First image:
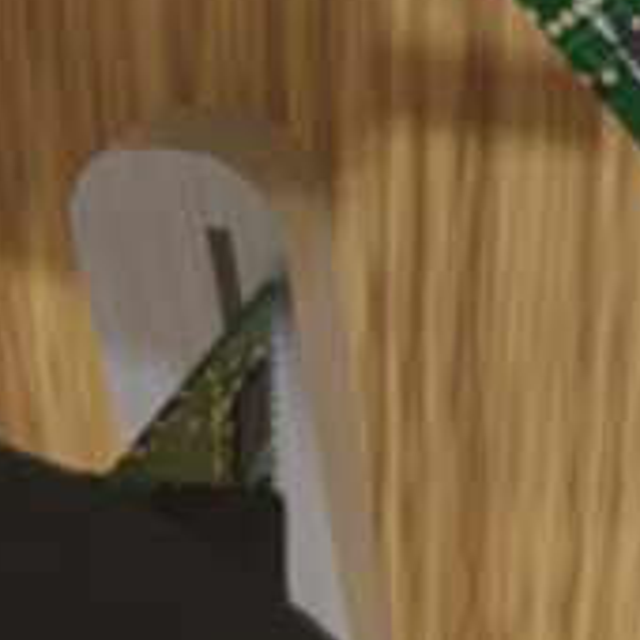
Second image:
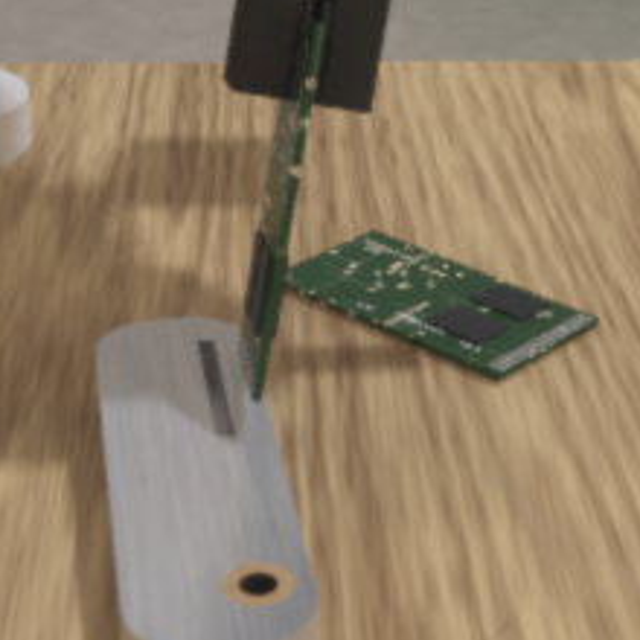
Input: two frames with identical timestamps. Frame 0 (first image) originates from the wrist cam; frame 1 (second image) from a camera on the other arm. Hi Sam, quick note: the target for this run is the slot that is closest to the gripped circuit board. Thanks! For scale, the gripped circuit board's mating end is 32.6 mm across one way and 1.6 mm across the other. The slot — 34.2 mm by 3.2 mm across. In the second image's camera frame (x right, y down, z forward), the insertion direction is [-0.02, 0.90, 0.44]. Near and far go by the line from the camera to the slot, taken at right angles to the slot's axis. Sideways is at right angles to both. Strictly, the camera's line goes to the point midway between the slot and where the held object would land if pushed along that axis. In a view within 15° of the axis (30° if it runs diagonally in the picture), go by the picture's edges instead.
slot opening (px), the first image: (240, 354)
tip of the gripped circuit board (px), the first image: (273, 412)
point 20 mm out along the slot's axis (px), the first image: (166, 448)
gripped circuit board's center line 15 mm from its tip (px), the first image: (244, 461)
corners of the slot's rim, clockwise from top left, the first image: (205, 227), (229, 228), (273, 471), (250, 468)
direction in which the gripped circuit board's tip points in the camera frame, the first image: [0.09, -0.08, 0.99]
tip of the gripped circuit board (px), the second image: (248, 376)
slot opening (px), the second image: (215, 386)
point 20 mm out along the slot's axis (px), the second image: (212, 283)
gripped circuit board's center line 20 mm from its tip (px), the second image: (267, 262)
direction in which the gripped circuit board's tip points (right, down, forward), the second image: [-0.17, 0.97, 0.18]
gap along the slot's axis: 4.2 mm
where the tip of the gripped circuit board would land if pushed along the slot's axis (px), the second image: (249, 397)
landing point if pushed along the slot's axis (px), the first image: (286, 393)
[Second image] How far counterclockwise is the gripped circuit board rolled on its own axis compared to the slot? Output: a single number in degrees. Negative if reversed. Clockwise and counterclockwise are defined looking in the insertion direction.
-4
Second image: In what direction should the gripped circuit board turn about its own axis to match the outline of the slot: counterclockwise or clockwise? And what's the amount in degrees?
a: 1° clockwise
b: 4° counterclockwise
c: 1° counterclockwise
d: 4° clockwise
b
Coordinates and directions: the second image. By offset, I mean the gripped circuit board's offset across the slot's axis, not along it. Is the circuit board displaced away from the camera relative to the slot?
No
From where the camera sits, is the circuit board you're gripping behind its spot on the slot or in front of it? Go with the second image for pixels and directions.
In front
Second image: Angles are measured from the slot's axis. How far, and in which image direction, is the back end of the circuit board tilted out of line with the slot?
10° to the right
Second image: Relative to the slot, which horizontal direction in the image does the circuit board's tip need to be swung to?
Right
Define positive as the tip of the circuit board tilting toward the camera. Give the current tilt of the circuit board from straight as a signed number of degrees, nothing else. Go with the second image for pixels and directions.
15
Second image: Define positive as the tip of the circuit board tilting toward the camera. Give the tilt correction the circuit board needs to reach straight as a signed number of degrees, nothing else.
-15
